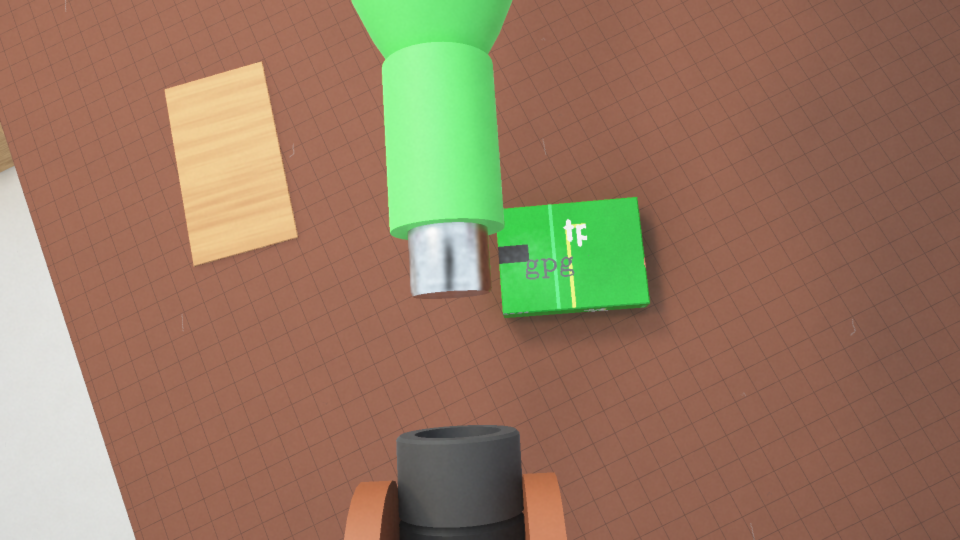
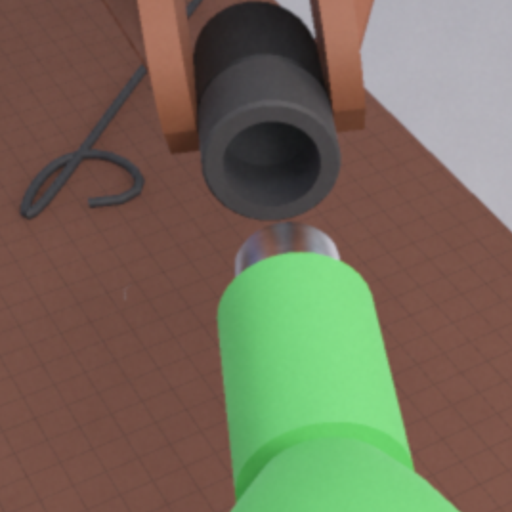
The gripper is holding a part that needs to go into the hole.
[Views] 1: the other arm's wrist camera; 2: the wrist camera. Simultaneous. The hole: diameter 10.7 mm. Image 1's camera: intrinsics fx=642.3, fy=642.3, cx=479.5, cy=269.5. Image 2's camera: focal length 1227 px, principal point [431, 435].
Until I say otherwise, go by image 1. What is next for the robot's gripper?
It's lined up and straight, so guide it straight in.

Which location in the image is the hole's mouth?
[457, 432]

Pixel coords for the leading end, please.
[451, 294]

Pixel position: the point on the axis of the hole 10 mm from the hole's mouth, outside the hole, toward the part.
[454, 350]

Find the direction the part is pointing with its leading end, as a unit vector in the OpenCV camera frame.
[0.07, 0.99, -0.13]

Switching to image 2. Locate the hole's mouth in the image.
[272, 164]

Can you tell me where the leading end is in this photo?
[287, 263]

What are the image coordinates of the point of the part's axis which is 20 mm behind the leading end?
[310, 400]

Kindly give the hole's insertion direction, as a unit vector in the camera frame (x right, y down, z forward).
[-0.17, -0.70, 0.69]

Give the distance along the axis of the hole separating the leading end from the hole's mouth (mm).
17.0

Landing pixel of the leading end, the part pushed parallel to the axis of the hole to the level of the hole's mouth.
[272, 168]

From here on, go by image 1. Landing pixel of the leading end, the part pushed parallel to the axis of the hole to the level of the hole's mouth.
[458, 431]
